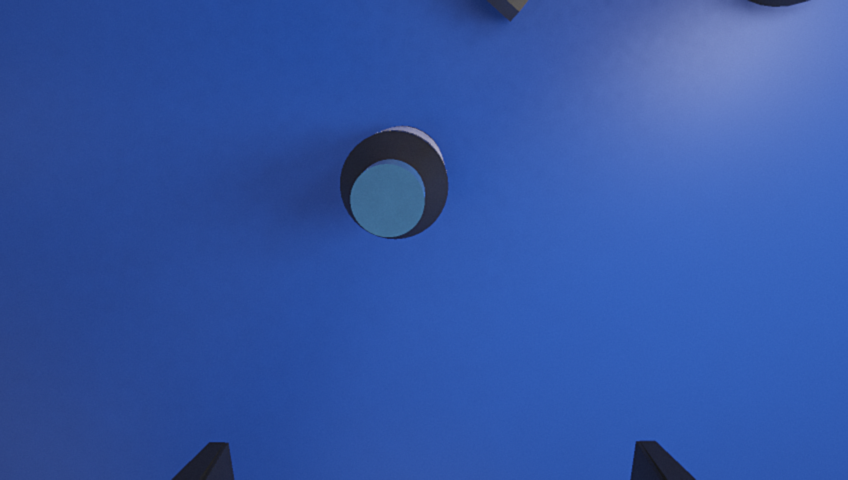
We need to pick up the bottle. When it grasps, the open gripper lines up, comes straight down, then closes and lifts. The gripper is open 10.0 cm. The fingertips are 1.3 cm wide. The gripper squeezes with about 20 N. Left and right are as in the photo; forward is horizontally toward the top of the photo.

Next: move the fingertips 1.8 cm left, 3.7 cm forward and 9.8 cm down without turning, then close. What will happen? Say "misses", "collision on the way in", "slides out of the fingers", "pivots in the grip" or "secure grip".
slides out of the fingers
